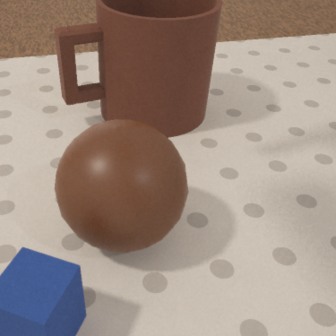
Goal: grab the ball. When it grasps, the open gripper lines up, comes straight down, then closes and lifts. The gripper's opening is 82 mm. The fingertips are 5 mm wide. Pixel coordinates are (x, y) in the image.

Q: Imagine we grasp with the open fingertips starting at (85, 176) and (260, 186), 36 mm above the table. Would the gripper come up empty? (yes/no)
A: yes
